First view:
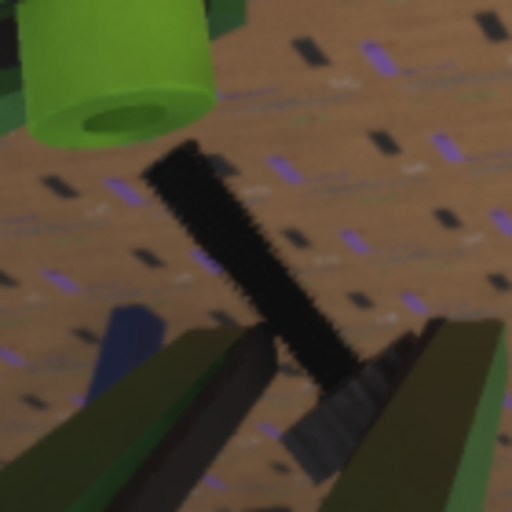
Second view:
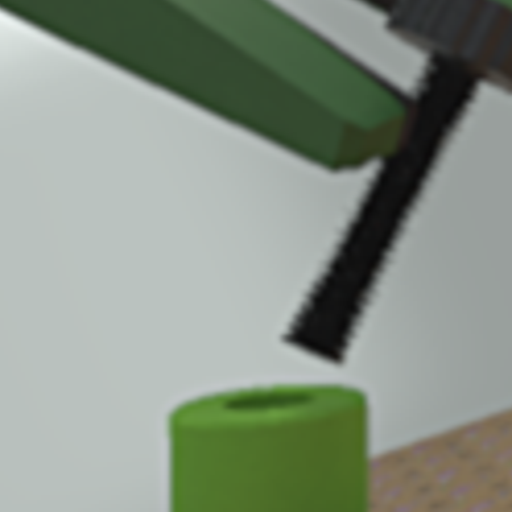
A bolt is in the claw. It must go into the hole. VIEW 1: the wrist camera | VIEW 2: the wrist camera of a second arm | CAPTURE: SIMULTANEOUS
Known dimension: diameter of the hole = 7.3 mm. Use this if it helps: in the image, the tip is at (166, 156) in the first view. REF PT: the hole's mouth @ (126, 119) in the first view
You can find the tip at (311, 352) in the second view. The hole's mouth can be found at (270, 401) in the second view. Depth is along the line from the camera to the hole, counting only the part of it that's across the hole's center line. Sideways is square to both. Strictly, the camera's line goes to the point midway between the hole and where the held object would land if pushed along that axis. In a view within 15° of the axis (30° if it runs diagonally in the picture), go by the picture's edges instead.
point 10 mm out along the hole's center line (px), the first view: (139, 223)
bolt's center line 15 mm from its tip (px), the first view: (265, 281)
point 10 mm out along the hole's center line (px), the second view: (268, 280)
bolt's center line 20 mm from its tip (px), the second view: (421, 136)
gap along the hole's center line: 3.9 mm
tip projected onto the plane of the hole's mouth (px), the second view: (311, 398)
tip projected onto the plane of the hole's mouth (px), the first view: (161, 118)
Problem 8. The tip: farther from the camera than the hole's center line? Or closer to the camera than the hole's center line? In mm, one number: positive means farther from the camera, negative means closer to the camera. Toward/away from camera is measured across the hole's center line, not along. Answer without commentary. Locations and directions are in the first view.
1.6
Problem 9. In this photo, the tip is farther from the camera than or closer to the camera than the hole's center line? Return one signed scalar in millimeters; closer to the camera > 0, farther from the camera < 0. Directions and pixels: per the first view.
-1.6
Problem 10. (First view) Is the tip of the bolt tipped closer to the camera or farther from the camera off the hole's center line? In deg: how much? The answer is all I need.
8 degrees closer
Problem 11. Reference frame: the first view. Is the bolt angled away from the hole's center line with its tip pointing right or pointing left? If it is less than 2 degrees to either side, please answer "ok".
left
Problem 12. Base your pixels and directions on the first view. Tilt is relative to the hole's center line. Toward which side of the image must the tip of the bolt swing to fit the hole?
Right
